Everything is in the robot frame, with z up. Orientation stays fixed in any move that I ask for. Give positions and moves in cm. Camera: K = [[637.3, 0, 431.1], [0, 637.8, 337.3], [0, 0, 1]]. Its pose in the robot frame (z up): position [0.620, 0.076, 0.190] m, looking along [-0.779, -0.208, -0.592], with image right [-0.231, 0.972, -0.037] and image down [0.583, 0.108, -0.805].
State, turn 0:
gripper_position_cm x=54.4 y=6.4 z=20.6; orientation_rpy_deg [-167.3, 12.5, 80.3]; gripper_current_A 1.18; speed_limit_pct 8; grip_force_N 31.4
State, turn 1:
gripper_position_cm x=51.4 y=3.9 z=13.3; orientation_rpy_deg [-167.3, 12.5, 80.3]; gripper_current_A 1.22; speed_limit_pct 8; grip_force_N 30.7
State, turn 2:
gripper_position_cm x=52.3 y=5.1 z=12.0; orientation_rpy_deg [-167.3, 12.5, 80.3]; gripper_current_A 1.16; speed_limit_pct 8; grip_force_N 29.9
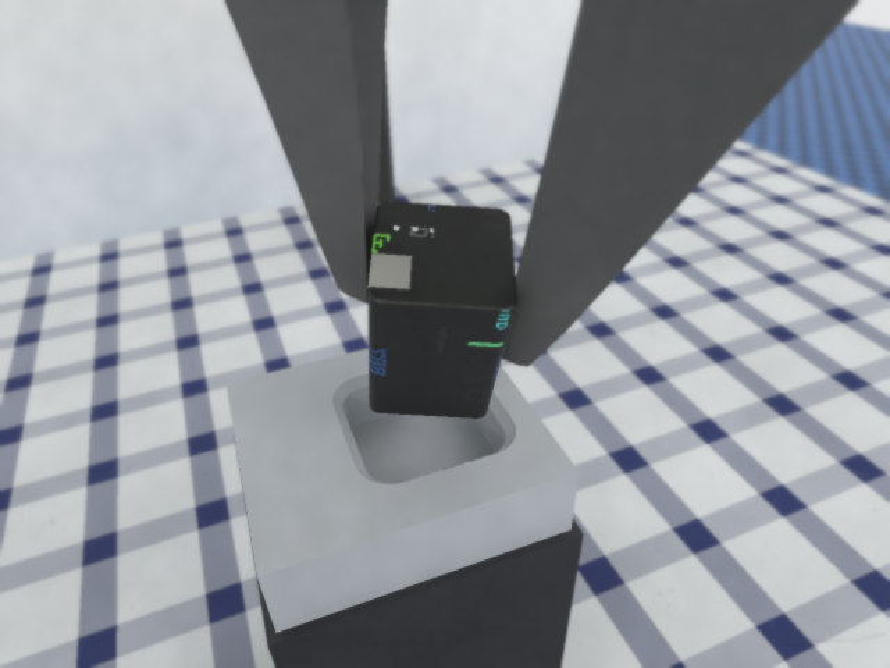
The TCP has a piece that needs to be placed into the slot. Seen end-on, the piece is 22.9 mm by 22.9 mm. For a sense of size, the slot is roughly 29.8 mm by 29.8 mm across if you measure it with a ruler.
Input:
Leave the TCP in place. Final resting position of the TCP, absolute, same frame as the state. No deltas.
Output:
x=52.3 y=5.1 z=12.0

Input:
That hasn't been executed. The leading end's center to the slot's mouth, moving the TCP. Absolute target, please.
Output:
x=52.4 y=4.9 z=10.8

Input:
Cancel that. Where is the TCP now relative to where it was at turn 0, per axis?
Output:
x=-2.1 y=-1.3 z=-8.6

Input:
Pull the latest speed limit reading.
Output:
8%
